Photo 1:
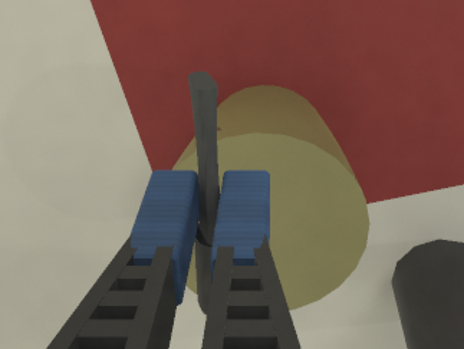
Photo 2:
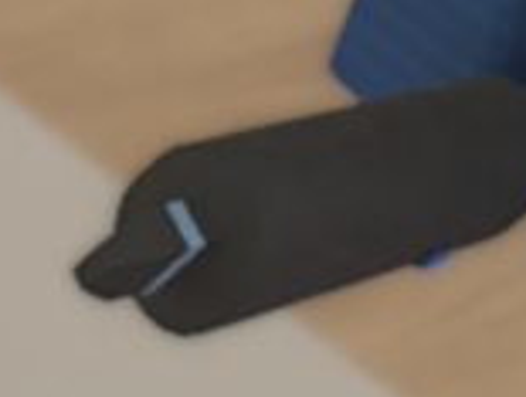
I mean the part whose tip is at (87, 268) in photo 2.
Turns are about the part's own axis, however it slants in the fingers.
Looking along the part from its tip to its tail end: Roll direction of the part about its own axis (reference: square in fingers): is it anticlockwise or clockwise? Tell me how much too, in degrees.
25.3° clockwise
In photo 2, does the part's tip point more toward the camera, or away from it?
Toward
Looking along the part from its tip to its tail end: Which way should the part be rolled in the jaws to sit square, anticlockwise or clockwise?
Anticlockwise
